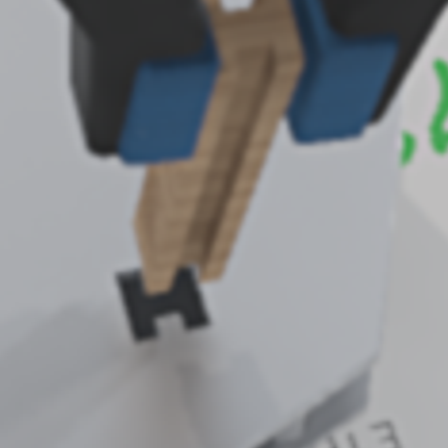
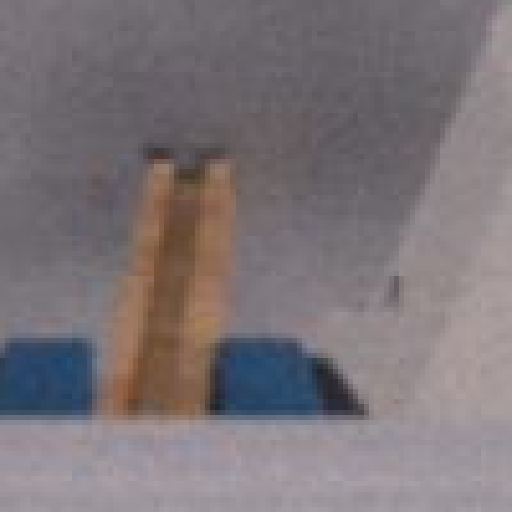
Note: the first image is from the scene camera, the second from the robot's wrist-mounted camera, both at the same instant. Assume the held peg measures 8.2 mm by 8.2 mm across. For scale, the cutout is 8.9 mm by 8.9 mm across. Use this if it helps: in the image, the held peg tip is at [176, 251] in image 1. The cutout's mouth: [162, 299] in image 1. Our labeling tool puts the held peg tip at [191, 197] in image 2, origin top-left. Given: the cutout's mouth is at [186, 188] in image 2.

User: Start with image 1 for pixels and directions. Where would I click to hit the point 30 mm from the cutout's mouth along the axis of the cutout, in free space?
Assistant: [175, 162]
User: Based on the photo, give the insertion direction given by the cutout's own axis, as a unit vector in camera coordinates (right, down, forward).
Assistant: [-0.06, 0.51, 0.86]
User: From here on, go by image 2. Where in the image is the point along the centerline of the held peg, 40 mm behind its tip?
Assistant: [165, 365]
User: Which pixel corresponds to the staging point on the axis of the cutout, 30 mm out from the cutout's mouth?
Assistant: [159, 246]
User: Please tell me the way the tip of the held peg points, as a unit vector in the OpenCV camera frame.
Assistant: [0.08, -0.49, 0.87]
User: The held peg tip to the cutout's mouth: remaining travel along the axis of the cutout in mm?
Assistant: 9.3 mm
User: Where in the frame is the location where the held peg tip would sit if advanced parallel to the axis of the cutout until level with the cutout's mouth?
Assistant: [198, 182]
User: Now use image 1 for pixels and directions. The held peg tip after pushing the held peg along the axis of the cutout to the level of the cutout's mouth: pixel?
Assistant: [172, 291]
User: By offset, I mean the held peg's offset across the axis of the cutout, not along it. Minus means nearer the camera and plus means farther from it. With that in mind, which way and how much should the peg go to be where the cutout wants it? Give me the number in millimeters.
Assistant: -1.1 mm
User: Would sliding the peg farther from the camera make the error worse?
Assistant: Yes
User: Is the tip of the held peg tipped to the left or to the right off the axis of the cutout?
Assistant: left
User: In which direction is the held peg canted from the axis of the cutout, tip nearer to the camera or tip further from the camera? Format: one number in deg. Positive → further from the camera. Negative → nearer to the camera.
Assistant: +9
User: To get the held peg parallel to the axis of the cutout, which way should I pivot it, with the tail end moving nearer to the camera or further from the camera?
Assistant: further
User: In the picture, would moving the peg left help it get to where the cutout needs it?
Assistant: Yes
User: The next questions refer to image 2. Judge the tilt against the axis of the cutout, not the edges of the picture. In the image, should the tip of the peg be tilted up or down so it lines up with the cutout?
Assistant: down
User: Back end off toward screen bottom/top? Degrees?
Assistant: Toward screen bottom, 9°
